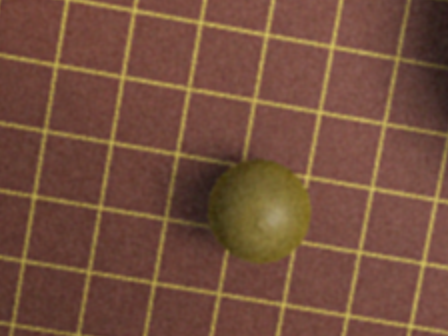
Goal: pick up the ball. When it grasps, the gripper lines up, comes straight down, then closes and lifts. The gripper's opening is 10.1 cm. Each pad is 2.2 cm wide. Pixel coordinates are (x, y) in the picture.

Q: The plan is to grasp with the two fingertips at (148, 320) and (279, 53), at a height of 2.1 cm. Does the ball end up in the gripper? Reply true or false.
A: false
